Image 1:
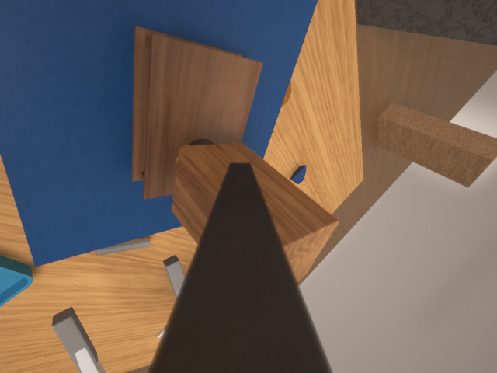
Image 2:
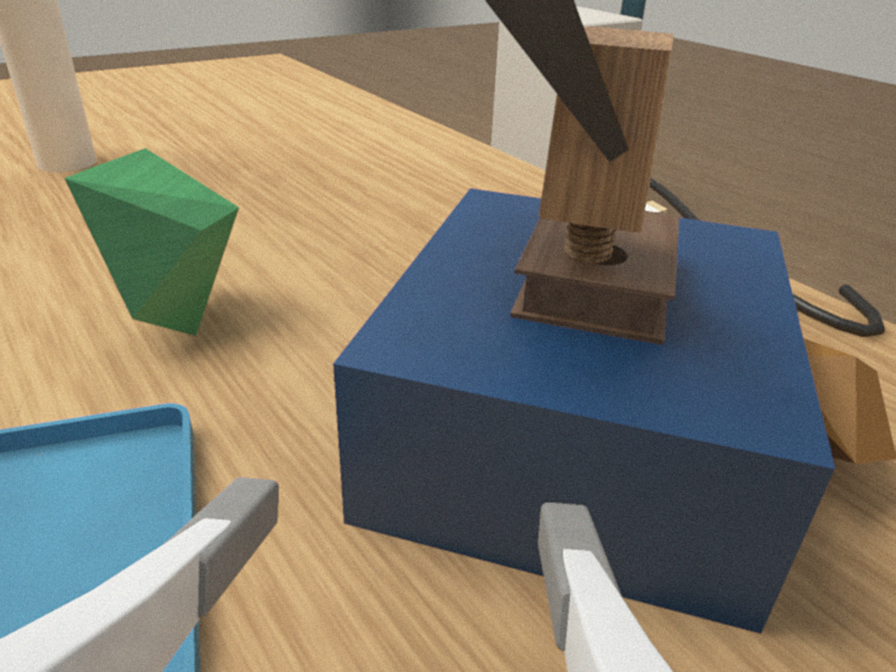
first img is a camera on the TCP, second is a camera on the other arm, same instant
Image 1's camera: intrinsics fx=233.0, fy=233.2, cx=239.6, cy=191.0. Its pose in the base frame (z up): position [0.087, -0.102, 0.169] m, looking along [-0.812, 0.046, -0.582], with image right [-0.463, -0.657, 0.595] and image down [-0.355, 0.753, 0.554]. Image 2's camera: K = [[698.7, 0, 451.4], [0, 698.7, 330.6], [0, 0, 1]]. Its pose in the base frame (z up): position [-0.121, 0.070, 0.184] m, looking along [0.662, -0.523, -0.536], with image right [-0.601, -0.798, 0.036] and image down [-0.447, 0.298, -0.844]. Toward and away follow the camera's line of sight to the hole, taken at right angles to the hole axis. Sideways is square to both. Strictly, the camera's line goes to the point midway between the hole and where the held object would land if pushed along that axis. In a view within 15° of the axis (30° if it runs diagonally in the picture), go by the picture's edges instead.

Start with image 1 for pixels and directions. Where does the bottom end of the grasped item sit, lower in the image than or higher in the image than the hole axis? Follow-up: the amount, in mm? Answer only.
Lower, 4.1 mm
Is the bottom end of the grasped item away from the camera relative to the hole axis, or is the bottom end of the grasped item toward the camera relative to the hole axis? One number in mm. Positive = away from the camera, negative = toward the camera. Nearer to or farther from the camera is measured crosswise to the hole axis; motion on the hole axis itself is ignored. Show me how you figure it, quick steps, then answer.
Image 1: tip at (191, 159), hole at (199, 155)
Image 2: tip at (587, 252), hole at (601, 253)
Let g be the gap along the axis, d the offset away from image 1's camera, and s the offset downward in image 1
s ≈ 4.1 mm
In image 1 it looks -1.5 mm out along the axis: 0.66 g + 0.75 d - 0.02 s = -1.5
In image 2 it looks -0.5 mm out along the axis: 0.91 g - 0.29 d - 0.3 s = -0.5
Solving: g = 0.2 mm, d = -2.0 mm
Answer: -2.0
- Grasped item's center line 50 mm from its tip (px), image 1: (261, 230)
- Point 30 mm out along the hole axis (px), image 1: (237, 191)
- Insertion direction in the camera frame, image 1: [-0.60, -0.55, 0.58]
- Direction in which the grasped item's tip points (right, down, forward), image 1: [-0.60, -0.55, 0.58]
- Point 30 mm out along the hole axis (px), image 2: (615, 164)
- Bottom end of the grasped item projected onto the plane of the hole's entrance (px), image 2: (587, 253)
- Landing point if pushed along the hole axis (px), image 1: (190, 159)
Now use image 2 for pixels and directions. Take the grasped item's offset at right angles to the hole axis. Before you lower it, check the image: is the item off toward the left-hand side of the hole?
Yes
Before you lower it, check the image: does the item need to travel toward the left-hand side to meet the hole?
No
